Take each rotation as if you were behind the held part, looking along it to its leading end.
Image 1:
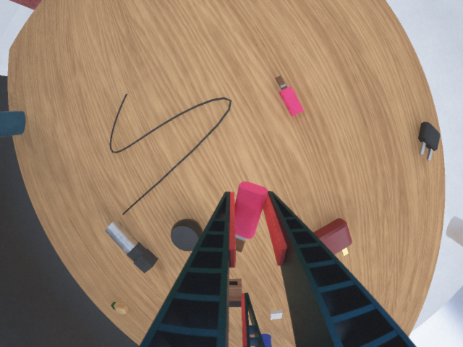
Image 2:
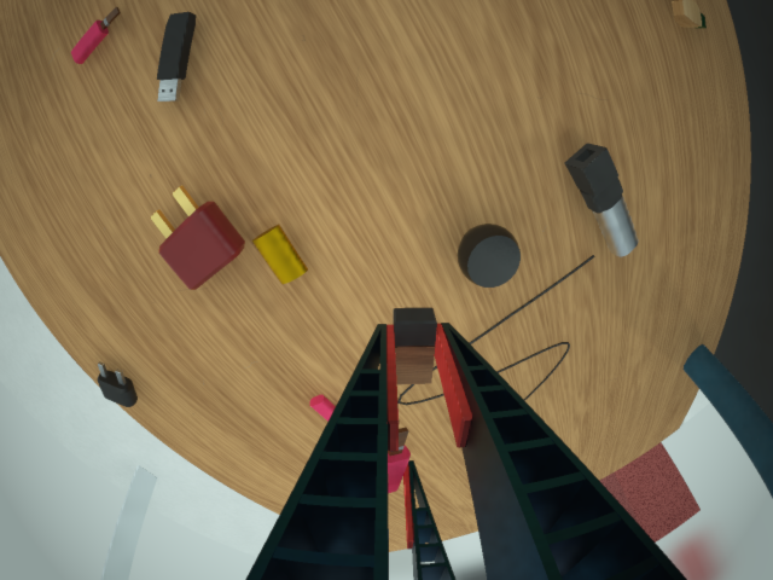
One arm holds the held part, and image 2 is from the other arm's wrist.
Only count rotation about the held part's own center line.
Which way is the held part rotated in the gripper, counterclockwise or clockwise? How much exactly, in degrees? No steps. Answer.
24° clockwise

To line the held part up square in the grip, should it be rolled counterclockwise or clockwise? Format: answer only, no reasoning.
counterclockwise
